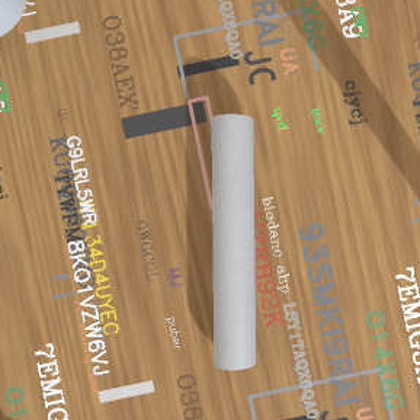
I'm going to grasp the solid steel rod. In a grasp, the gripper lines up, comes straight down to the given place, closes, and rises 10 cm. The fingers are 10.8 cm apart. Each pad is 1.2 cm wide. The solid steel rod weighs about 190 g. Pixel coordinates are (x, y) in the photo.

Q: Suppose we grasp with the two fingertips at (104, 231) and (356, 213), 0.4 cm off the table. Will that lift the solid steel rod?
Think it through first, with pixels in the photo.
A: Way in: clear.
The fingers overlap it by 1.3 cm from their tips.
Width at the pads: 1.7 cm
Once gripped, the pads press on it head-on.
Weight: about 190 g
Center of mass: (233, 240), 0.8 cm horizontally from the middle of where it's gripped
The pads can hold that.
Answer: Yes
